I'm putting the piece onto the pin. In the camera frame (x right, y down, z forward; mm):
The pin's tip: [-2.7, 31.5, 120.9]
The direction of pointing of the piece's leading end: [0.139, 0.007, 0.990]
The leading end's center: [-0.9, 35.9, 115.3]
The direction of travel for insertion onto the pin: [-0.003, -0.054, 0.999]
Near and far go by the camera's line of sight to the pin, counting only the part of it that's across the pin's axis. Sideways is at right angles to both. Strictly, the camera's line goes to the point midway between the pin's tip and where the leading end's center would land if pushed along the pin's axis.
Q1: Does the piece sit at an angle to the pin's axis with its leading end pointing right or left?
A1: right

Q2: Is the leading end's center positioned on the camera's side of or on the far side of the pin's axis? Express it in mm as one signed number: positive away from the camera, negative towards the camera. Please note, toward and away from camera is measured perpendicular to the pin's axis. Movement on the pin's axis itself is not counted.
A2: +4.0

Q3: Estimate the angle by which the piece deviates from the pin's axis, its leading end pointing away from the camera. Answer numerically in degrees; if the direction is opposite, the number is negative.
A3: +3.2

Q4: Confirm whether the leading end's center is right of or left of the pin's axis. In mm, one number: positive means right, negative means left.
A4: +1.9
